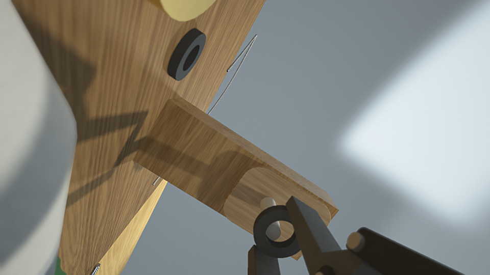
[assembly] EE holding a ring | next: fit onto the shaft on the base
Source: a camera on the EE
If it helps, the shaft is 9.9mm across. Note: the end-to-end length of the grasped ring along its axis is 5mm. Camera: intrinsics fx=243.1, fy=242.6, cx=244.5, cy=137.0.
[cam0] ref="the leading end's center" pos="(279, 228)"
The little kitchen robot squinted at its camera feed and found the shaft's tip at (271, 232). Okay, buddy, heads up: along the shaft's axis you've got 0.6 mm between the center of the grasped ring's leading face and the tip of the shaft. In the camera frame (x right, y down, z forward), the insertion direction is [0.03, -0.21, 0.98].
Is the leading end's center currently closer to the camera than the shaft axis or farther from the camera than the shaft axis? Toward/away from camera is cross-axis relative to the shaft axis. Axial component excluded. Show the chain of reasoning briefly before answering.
Leading end at (279, 228), shaft at (271, 232)
Gap along the axis ≈ 0.6 mm
Pushed straight on, it lands at (279, 228)
Its miss has a component of 3.4 px closer to the camera
Scale that way ≈ 1.74 px/mm
Offset = 3.4 / 1.74 = 2.0 mm
Answer: closer
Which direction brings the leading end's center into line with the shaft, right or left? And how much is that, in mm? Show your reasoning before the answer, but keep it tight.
Leading end at (279, 228), shaft at (271, 232)
Gap along the axis ≈ 0.6 mm
Pushed straight on, it lands at (279, 228)
Its miss has a component of 8.6 px right
Scale that way ≈ 1.94 px/mm
Offset = 8.6 / 1.94 = 4.4 mm
Answer: 4.4 mm left
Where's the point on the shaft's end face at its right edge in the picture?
(280, 231)
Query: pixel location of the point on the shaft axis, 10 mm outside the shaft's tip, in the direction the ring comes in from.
(272, 244)
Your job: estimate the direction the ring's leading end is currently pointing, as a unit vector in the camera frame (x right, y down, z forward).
[0.00, -0.22, 0.98]
